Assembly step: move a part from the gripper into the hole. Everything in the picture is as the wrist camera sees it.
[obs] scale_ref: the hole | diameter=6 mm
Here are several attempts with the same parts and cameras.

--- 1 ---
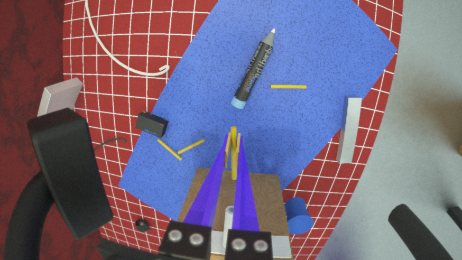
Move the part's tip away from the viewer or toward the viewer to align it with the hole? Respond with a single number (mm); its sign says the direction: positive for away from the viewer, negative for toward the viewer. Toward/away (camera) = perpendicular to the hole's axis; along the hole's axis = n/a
-19.0
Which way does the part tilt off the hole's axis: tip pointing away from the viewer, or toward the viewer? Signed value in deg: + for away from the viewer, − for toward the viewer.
-2

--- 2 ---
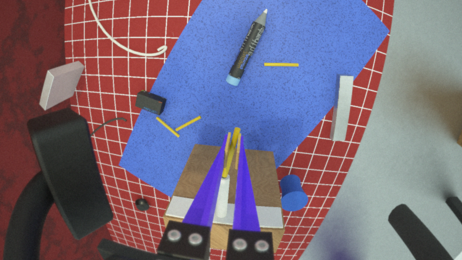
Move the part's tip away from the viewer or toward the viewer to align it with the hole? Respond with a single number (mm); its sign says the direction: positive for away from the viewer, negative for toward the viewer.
1.6
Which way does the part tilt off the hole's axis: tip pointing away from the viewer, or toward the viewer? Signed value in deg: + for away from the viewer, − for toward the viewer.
-1
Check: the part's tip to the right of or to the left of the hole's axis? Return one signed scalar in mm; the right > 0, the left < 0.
0.6

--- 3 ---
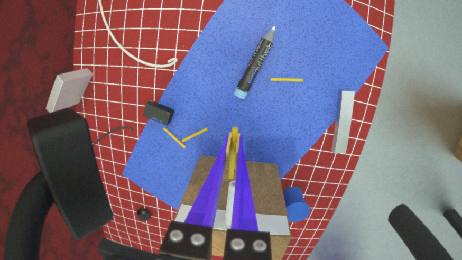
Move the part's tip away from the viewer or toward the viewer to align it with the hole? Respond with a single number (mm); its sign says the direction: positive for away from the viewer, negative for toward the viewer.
6.3
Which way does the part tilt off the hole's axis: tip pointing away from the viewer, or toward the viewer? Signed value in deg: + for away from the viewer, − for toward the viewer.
1
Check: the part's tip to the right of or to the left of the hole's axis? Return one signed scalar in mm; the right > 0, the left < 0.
-4.6

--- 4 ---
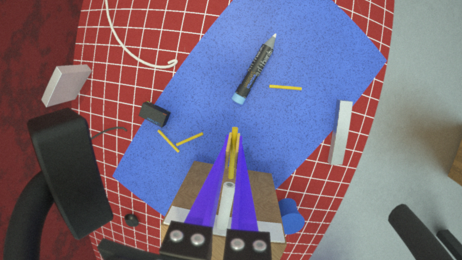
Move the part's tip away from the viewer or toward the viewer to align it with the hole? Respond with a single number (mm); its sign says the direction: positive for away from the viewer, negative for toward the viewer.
-1.8
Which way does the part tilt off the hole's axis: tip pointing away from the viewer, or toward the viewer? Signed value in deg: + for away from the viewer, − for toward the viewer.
6

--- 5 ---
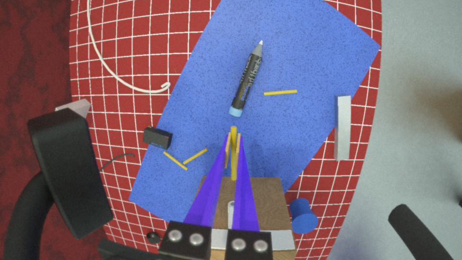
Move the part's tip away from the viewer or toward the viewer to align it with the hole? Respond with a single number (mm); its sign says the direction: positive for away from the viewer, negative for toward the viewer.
0.0
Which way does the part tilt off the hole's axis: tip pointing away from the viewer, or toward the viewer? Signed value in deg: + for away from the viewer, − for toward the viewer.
0
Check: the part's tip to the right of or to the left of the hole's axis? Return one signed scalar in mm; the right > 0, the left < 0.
0.3

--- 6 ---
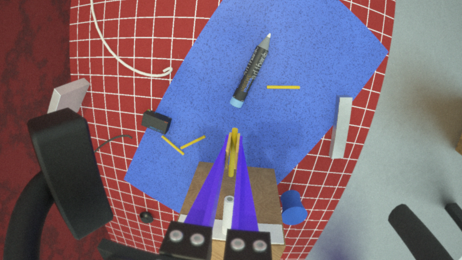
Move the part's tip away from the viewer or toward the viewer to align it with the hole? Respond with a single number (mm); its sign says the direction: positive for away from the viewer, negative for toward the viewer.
-0.9
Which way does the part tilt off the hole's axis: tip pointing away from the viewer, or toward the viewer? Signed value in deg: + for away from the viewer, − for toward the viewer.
5
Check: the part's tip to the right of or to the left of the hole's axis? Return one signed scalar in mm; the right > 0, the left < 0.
-1.2

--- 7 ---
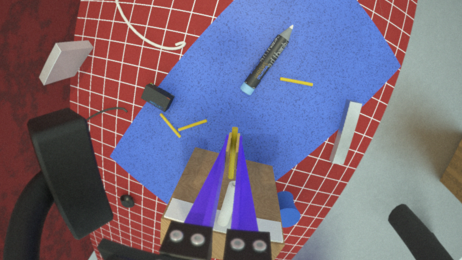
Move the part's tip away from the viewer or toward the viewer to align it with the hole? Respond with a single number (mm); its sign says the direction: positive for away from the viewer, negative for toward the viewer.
-4.7
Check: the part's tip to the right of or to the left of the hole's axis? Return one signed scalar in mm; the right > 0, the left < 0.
-5.6

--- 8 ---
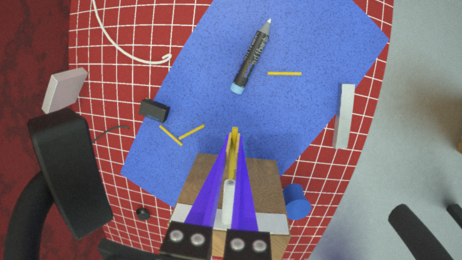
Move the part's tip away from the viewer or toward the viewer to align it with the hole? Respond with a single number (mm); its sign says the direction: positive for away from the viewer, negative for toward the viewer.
0.0
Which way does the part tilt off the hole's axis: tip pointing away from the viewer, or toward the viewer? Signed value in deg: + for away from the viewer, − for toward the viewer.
0
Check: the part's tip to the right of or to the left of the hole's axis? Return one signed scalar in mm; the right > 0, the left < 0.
0.0
